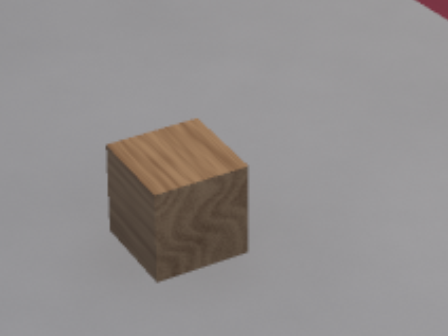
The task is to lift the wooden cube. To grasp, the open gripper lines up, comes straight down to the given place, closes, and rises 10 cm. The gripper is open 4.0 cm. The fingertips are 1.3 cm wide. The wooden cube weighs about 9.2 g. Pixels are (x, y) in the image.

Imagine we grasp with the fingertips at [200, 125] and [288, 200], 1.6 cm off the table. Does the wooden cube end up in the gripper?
No.
